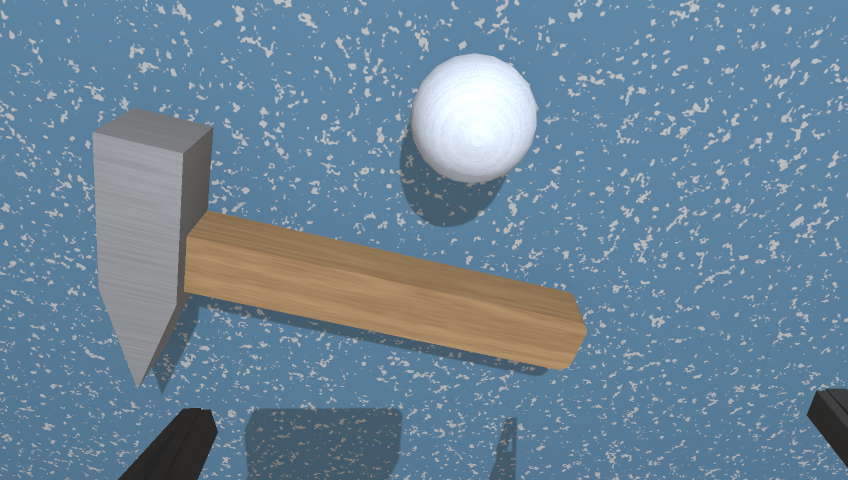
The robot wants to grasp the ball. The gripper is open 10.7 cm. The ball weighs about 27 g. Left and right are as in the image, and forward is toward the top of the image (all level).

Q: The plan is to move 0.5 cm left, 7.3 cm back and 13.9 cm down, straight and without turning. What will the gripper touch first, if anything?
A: The hammer

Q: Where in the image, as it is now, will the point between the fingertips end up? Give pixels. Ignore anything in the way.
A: [448, 298]

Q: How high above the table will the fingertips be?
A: 0.2 cm

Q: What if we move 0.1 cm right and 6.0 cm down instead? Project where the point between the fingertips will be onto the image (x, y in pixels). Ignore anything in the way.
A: [484, 246]

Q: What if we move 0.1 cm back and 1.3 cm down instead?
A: [498, 365]
